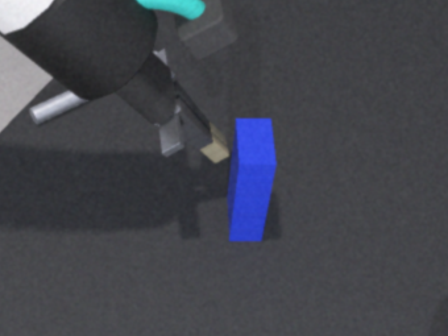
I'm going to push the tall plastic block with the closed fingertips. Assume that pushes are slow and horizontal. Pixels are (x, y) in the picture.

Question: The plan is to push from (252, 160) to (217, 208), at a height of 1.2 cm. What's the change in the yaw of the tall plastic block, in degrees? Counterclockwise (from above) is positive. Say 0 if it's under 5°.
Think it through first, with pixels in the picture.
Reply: In the picture, it goes mostly down.
The center of mass is at (249, 182). Projected to the push's height, it's at (244, 210).
The push's line passes left of the center of mass.
Pushing down, left of the center of mass, turns it counterclockwise.
Answer: 51
